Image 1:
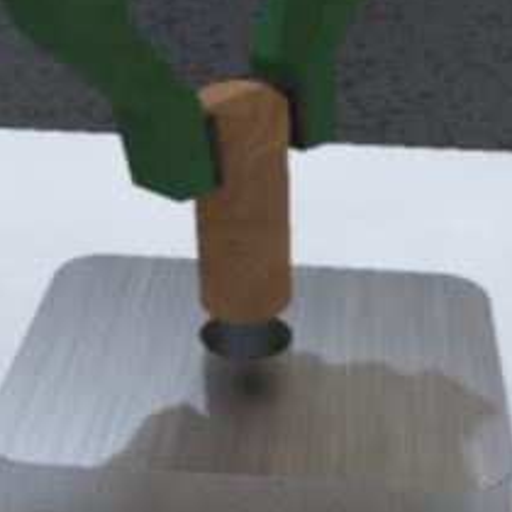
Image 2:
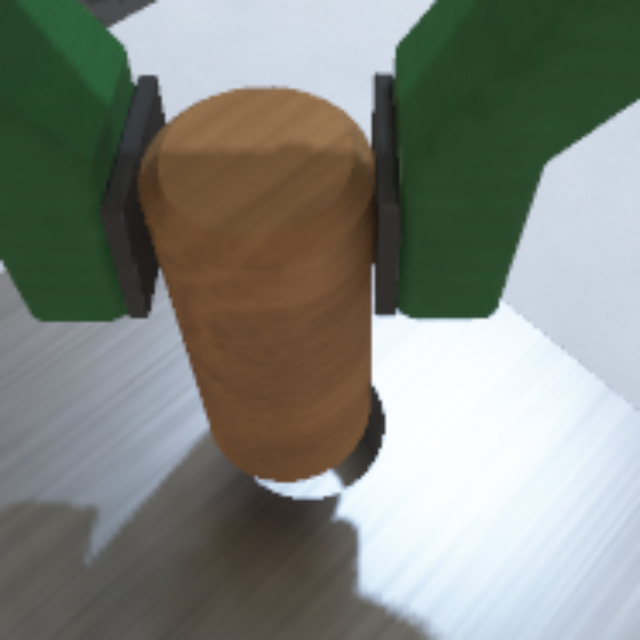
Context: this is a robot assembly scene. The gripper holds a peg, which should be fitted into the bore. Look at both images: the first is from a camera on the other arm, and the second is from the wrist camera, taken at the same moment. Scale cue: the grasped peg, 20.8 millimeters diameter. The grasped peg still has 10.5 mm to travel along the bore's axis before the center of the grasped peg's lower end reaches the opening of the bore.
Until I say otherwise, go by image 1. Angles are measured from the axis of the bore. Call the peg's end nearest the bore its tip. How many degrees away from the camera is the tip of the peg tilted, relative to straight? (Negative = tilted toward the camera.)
3°
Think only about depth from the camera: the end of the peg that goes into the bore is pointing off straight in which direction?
Away from the camera
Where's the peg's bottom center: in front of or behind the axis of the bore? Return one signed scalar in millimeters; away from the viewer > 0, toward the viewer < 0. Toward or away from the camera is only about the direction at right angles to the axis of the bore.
-4.0
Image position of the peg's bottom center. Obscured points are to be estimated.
(246, 304)
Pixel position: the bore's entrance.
(246, 334)
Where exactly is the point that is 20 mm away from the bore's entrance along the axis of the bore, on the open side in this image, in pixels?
(247, 259)
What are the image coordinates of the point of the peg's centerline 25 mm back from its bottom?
(242, 208)
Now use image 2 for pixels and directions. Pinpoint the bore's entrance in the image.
(308, 420)
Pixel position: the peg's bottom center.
(289, 408)
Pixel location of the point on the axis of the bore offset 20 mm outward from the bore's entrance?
(313, 352)
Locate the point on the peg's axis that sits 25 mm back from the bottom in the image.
(276, 310)
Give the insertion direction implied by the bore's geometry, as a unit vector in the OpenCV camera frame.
[-0.07, 0.65, 0.76]
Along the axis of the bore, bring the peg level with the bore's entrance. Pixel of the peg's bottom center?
(288, 440)
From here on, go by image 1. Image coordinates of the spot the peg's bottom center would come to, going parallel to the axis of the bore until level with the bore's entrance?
(245, 344)
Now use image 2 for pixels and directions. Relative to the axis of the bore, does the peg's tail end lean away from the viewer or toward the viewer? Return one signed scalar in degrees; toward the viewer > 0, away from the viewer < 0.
0
